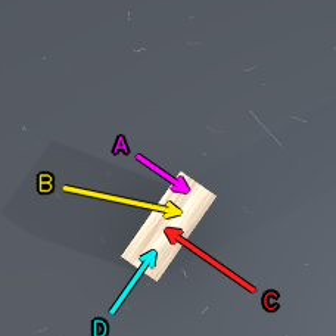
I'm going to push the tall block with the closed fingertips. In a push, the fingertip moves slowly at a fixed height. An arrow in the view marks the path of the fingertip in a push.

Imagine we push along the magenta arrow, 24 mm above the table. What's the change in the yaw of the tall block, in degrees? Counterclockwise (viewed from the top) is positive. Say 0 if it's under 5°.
-15
